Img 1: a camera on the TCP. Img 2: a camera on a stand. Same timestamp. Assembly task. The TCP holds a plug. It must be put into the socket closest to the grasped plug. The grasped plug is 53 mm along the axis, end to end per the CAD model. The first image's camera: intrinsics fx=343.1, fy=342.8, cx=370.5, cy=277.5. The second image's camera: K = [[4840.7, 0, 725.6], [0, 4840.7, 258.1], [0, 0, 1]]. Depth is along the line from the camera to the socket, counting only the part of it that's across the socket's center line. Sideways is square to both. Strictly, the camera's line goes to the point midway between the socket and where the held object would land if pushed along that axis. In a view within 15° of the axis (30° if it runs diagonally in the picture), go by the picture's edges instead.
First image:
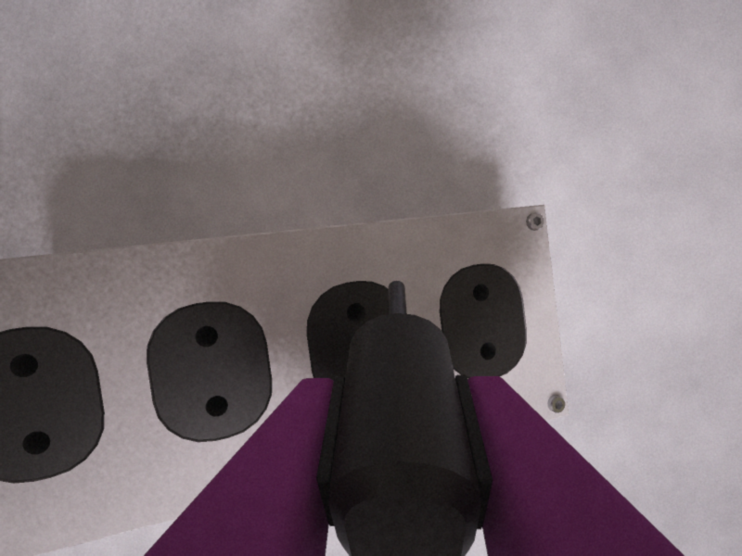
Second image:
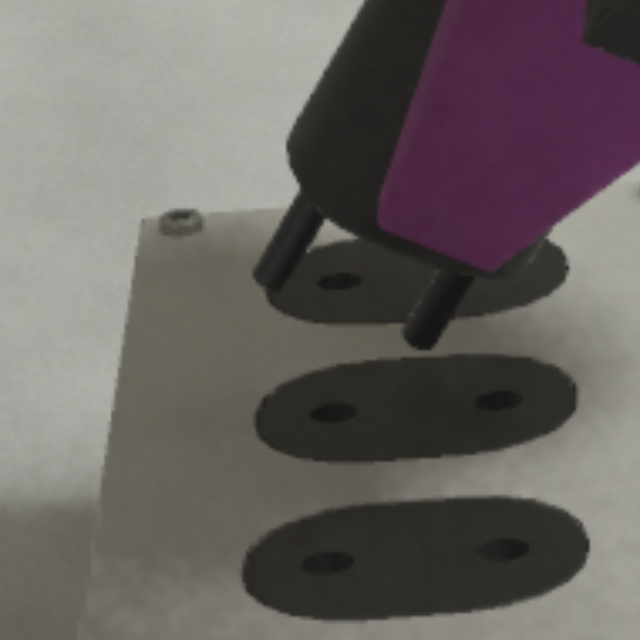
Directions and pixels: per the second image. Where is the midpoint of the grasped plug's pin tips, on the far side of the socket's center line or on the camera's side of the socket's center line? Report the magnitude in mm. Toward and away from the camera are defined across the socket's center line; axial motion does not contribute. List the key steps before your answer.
The second image: tip at [342, 310], socket at [416, 406]
The first image: tip at [397, 315], socket at [360, 344]
Let g be the gap along the axis, d the offset away from the second image's camera, and s the offset to the right in the second image
s ≈ -7.5 mm
In the second image it looks 11.9 mm out along the axis: 0.92 g + 0.39 d = 11.9
In the first image it looks -12.6 mm across the axis (down is positive): -0.82 d + 0.57 s = -12.6
Solving: g = 8.6 mm, d = 10.2 mm
So: 10.2 mm to the far side
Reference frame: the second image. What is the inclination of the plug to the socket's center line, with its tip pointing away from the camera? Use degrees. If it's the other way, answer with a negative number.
22
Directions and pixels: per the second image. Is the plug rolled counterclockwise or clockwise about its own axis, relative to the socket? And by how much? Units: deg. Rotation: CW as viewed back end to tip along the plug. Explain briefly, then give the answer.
Across its tip, its midline runs from [251, 274] to [432, 346]
Matched to the socket, that would run from [251, 275] to [433, 345]
So it's rolled about 1° clockwise
So: 1° clockwise
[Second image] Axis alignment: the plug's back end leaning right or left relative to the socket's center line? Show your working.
Tip at [342, 310]
10 mm back along its center line: [378, 251]
If it were straight, that would be at [335, 231]
The difference has a component of 40.7 px right
At about 8.68 px/mm, that's 40.7 / 8.68 = 4.7 mm
Its back end leans asin(4.7 / 10) = 28° that way, so its tip points left
So: Right
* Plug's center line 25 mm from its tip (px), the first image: [399, 387]
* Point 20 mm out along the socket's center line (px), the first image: [376, 360]
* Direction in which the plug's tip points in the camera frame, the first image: [0.05, -0.52, 0.85]
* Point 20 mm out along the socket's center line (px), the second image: [402, 245]
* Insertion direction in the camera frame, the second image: [0.06, 0.93, 0.37]
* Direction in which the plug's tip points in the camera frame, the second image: [-0.45, 0.69, 0.57]
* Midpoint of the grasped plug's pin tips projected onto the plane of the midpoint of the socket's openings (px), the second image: [348, 378]
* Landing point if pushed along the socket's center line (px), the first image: [388, 312]
